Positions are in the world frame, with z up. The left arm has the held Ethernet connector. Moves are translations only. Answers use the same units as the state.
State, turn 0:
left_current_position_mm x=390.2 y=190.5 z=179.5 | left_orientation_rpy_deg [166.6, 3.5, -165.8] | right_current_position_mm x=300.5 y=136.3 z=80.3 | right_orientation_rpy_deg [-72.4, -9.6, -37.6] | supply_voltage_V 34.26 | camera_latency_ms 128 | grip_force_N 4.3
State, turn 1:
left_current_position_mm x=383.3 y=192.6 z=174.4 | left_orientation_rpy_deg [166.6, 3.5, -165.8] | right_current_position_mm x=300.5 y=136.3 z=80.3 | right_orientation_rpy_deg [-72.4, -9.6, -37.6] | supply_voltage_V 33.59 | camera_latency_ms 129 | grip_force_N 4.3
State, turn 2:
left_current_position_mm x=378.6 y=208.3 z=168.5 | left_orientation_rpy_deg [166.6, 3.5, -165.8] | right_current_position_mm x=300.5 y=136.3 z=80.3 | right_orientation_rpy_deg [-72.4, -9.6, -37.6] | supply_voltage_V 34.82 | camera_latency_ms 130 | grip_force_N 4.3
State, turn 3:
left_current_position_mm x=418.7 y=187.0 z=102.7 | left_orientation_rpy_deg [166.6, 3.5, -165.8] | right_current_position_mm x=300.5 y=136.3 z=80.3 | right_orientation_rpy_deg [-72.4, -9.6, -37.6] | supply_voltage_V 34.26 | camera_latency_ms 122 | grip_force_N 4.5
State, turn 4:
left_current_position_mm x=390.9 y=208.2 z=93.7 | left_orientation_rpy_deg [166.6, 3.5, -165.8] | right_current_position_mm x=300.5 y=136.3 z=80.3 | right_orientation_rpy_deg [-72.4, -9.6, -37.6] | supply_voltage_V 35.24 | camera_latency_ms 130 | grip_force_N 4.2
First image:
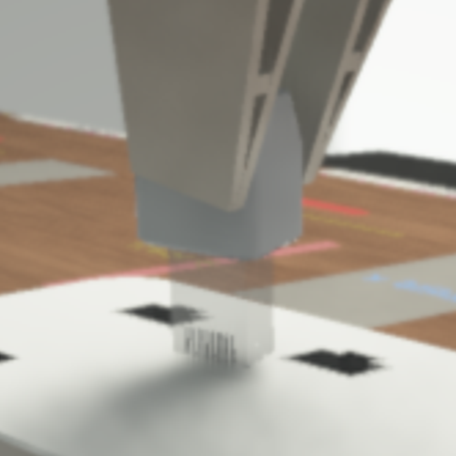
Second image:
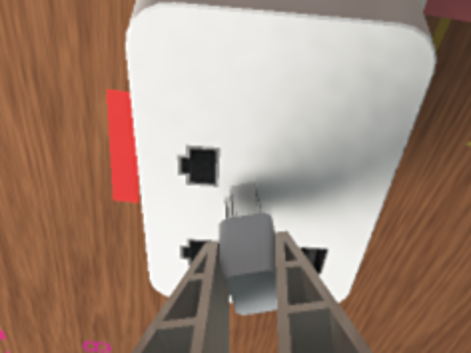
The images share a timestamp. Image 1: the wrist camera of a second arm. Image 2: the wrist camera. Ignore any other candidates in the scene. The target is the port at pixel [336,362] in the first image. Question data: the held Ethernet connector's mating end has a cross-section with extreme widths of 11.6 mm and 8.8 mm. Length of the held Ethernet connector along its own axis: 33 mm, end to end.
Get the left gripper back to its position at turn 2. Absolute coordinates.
x=378.6 y=208.3 z=168.5

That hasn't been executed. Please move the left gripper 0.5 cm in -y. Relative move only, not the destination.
x=0.0 y=-5.0 z=0.0
